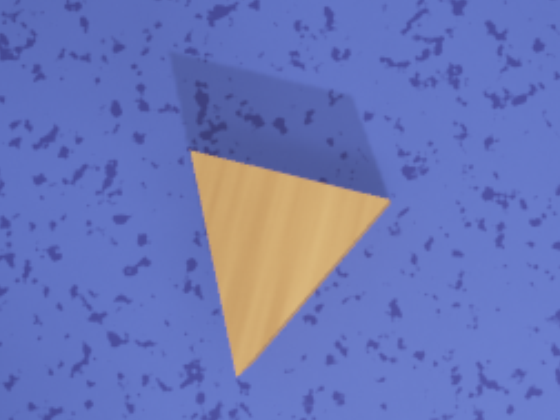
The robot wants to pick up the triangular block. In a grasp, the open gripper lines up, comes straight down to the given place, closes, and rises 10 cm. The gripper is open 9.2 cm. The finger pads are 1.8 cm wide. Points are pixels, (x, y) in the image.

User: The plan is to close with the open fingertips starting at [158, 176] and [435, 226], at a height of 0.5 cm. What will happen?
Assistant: It's held firmly, and lifts cleanly.
